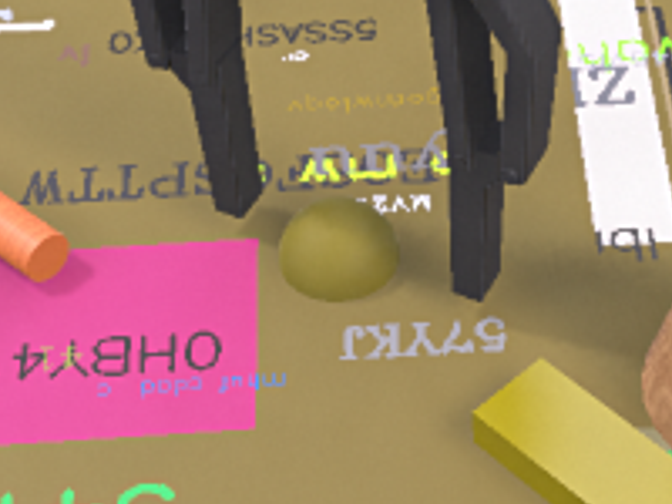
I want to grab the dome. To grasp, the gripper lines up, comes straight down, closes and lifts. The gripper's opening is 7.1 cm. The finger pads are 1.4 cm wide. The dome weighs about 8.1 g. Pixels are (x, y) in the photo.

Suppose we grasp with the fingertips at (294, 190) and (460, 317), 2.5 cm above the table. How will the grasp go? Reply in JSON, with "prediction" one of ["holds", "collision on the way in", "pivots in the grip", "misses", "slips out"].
{"prediction": "misses"}
